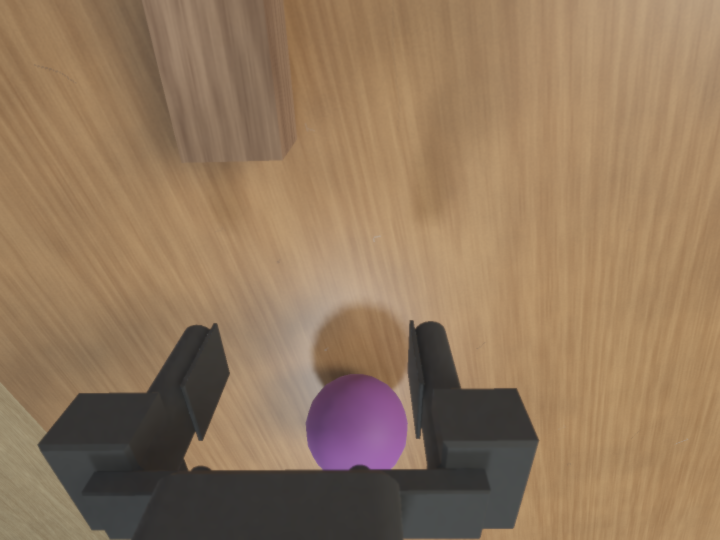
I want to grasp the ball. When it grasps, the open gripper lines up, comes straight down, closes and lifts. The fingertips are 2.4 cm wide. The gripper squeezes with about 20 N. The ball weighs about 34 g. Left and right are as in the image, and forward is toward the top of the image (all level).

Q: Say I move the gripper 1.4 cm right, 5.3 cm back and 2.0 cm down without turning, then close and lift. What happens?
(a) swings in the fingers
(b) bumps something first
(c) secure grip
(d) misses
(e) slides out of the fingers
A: c

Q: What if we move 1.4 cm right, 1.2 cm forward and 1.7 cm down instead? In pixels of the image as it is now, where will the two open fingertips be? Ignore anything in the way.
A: (270, 295) and (444, 292)

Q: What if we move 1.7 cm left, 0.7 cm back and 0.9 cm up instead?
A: (171, 381) and (359, 378)

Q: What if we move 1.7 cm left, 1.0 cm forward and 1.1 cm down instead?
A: (184, 309) and (361, 306)
